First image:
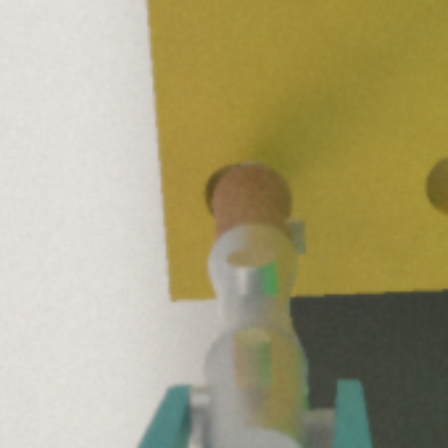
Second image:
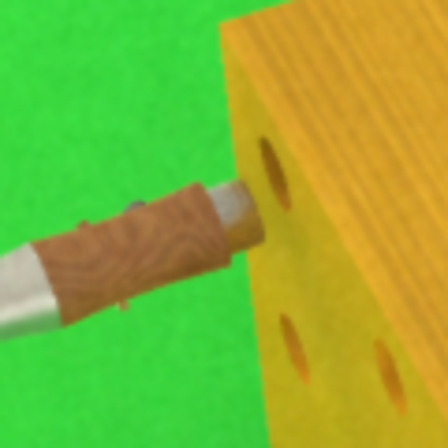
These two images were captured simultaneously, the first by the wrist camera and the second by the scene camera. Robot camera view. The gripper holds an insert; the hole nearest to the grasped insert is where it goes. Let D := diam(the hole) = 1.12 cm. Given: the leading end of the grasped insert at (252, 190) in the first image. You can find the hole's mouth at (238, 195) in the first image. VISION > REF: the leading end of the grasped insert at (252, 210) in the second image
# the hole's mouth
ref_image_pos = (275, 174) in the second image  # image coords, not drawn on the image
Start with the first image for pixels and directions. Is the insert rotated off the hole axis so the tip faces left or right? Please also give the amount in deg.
left, 2 deg
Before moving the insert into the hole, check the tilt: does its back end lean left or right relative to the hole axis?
right
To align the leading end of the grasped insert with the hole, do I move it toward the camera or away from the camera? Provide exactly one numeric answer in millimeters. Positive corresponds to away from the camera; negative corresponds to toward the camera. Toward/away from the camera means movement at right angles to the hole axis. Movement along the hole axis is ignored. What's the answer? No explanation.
3.0
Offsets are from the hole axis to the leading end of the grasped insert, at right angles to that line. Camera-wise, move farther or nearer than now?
Farther
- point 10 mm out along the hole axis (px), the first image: (235, 218)
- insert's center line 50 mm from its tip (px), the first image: (254, 328)
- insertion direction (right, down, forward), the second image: [0.87, -0.32, 0.37]
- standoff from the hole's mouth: 4.6 mm
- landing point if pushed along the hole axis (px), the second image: (283, 199)
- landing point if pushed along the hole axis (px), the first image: (253, 179)
